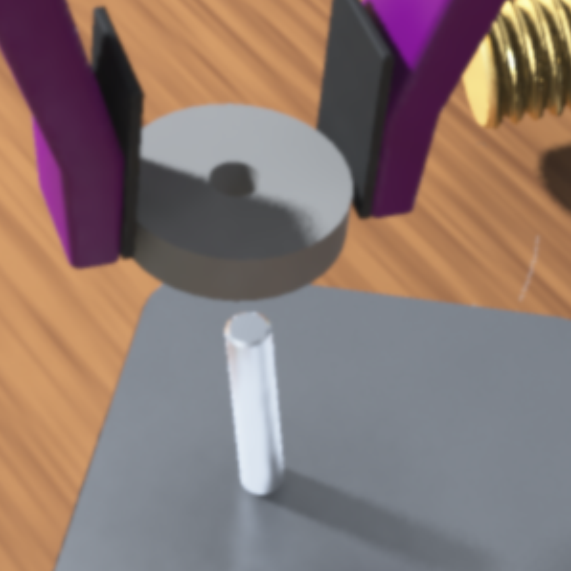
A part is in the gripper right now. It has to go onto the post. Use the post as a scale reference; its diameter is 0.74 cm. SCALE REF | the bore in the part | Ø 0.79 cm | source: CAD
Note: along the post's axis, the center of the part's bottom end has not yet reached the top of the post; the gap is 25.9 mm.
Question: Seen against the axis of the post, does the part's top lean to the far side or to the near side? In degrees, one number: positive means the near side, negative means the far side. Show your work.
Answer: Lower end at (231, 221)
10 mm back along its center line: (235, 171)
If it were straight, that would be at (226, 176)
The difference has a component of 4.1 px to the far side
At about 4.86 px/mm, that's 4.1 / 4.86 = 0.8 mm
Its top leans asin(0.8 / 10) = 5° that way, so its lower end points to the near side
Answer: -5
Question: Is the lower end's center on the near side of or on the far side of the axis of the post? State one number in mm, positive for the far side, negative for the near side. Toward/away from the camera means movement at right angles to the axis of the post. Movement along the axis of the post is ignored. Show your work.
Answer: Lower end at (231, 221), post at (247, 327)
Gap along the axis ≈ 25.9 mm
Pushed straight on, it lands at (242, 329)
Its miss has a component of 1.5 px to the near side
Scale that way ≈ 4.82 px/mm
Offset = 1.5 / 4.82 = 0.3 mm
Answer: -0.3
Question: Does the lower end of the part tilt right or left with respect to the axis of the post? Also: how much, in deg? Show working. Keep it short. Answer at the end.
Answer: Lower end at (231, 221)
10 mm back along its center line: (235, 171)
If it were straight, that would be at (226, 176)
The difference has a component of 9.7 px right
At about 6.72 px/mm, that's 9.7 / 6.72 = 1.4 mm
Its top leans asin(1.4 / 10) = 8° that way, so its lower end points left
Answer: 8° left
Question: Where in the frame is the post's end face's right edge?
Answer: (267, 325)
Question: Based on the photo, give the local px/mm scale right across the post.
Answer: 6.3
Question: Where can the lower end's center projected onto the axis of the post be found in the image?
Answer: (237, 218)
